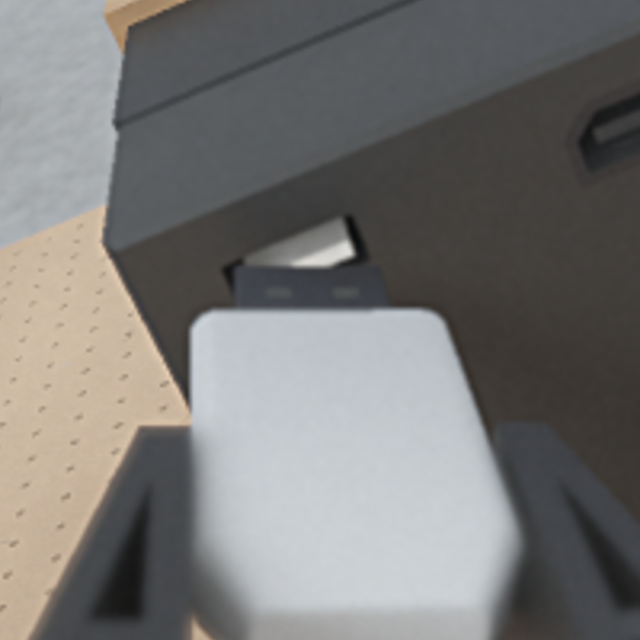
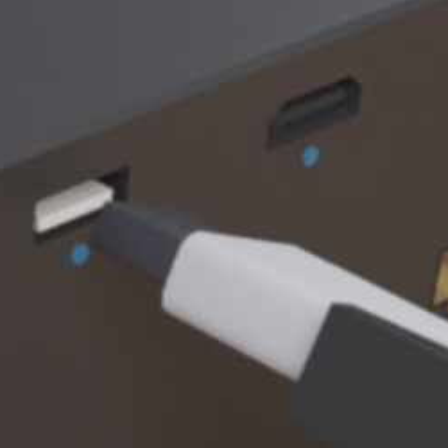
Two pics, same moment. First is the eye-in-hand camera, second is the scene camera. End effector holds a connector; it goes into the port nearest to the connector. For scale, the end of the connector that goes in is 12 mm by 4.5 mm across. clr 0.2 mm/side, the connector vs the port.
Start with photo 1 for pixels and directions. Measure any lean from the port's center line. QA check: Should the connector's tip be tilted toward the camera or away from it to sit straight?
The tip should be tilted 1.5° toward the camera.
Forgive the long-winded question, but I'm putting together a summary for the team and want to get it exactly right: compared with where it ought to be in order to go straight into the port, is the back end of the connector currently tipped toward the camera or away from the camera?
Toward
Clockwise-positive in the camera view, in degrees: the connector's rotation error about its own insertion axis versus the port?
24.4°
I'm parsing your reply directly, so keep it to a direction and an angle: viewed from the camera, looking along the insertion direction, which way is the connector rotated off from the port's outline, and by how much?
clockwise 24.4°
